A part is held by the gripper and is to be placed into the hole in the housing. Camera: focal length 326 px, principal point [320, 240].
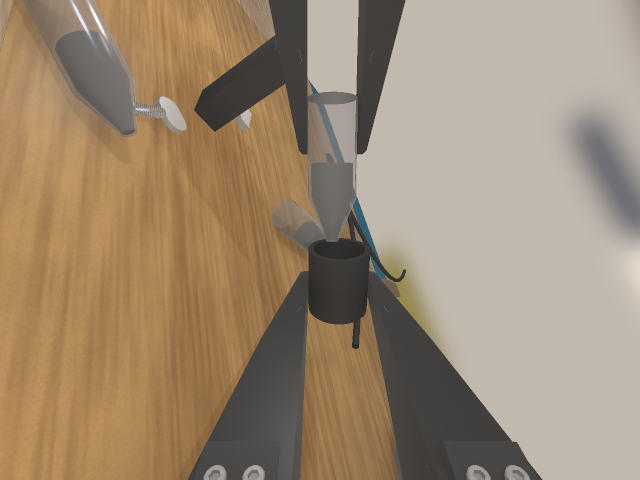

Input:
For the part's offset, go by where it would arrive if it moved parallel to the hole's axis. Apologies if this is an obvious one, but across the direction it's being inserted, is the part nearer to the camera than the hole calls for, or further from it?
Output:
further
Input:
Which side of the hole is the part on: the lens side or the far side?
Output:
the far side
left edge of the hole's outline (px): [313, 247]
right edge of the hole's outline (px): [364, 249]
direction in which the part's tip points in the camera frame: [0.01, 0.98, 0.17]
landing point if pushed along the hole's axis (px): [331, 244]
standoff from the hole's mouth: 2.2 mm
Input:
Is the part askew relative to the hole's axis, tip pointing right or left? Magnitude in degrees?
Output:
right, 1.2°
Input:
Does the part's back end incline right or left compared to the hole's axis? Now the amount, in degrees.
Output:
left, 1.2°
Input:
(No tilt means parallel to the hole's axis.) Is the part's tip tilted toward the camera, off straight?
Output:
Yes.
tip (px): [331, 240]
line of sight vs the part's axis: 79.8°
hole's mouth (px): [339, 248]
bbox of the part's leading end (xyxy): [326, 239, 337, 241]
